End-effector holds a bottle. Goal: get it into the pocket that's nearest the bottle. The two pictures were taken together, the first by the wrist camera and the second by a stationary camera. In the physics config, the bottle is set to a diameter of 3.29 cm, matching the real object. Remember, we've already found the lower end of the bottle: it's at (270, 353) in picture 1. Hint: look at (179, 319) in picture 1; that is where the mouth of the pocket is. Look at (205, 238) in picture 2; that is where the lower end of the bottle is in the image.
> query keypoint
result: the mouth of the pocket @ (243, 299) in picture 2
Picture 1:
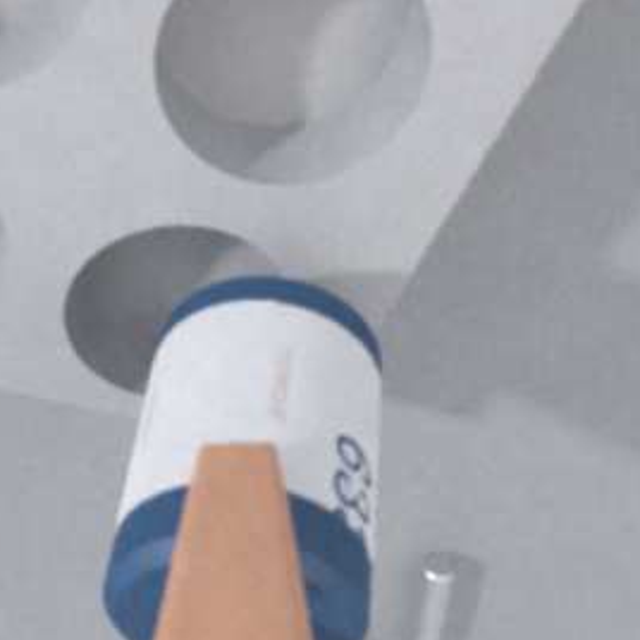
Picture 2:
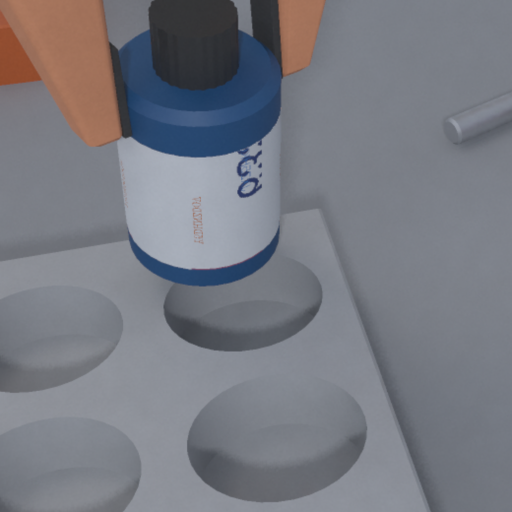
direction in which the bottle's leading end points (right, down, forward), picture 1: [0.11, -0.77, 0.63]
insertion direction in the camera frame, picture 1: [-0.08, -0.77, 0.64]
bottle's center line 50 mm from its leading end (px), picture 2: (195, 55)
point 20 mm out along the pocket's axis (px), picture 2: (232, 226)
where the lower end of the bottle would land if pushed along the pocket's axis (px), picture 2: (211, 272)
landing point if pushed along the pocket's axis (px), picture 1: (264, 310)
